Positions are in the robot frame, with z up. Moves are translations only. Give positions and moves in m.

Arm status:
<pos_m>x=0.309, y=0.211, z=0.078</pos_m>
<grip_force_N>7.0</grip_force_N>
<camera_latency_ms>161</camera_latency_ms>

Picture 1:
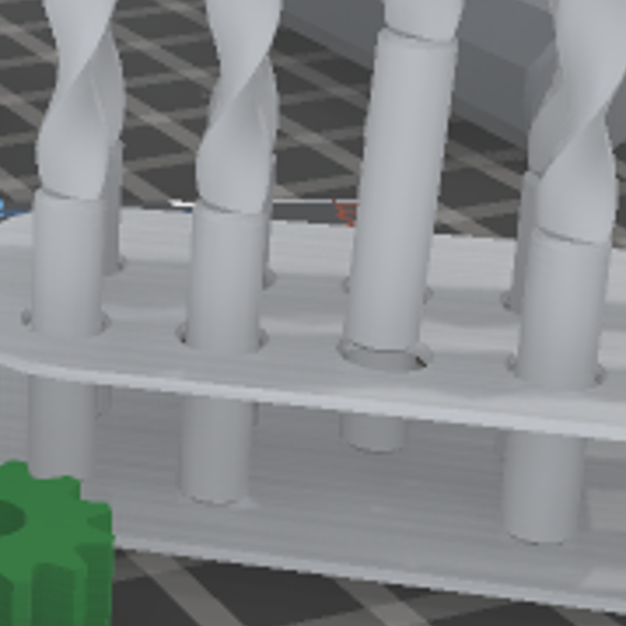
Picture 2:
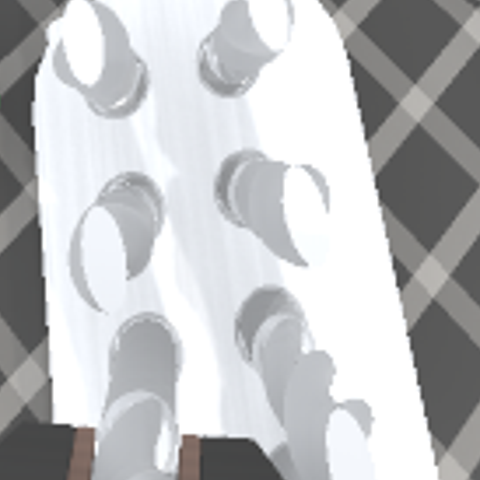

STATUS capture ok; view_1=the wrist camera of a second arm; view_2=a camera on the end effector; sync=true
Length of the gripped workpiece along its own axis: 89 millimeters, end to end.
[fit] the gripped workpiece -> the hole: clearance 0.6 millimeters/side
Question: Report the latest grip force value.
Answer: 7.0 N
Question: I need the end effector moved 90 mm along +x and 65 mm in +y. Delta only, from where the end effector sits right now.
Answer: x=0.090, y=0.065, z=0.000
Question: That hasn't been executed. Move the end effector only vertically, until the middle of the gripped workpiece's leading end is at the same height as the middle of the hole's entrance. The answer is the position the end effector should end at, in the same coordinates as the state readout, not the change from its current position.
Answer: x=0.309, y=0.211, z=0.077
